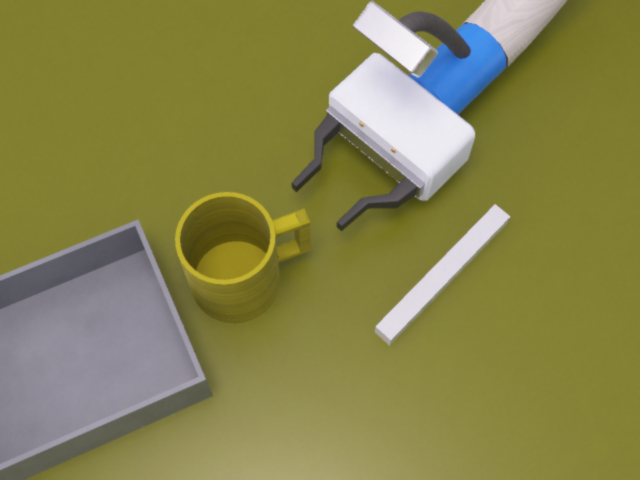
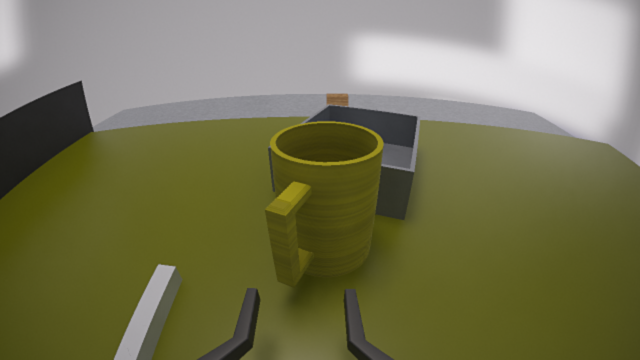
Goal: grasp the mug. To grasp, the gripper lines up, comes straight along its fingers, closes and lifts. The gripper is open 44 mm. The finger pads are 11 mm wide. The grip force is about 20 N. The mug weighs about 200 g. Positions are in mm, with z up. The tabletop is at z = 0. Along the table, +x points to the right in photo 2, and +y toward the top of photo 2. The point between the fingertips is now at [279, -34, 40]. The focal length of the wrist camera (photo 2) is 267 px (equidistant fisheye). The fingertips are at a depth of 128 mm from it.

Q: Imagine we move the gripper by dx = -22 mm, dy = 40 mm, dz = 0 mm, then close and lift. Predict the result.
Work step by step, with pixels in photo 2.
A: Open fingertips: [235, 242] and [303, 243]
Their height above the table: 39 mm
Way in: clear.
The fingers overlap it by 20 mm from their tips.
Width at the pads: 14 mm
Once gripped, the pads press on it head-on.
Weight: about 200 g
Center of mass: [323, 209]
The pads can hold that.
Answer: It's held firmly, and lifts cleanly.
